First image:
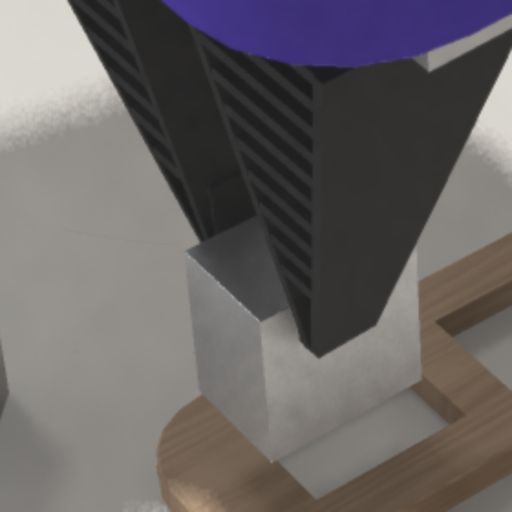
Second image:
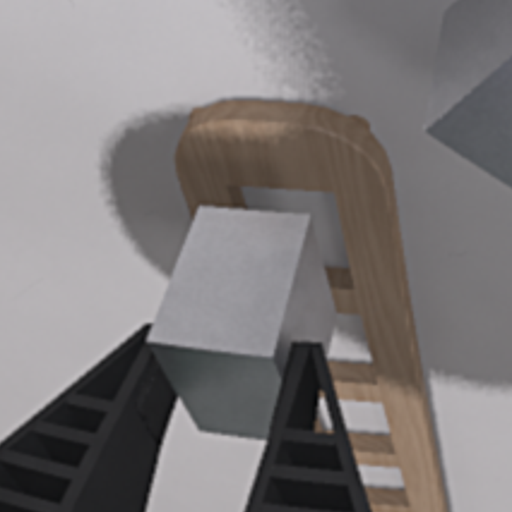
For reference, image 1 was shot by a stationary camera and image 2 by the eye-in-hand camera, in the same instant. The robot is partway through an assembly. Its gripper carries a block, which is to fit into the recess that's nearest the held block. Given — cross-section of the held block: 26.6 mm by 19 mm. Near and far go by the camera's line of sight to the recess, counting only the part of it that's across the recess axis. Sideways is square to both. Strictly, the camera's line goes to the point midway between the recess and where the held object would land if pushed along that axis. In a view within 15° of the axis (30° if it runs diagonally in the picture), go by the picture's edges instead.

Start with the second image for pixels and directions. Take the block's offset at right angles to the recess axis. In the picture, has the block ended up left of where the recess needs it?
Yes
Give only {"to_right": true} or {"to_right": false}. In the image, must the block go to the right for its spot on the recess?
{"to_right": true}
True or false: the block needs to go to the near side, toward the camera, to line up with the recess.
False
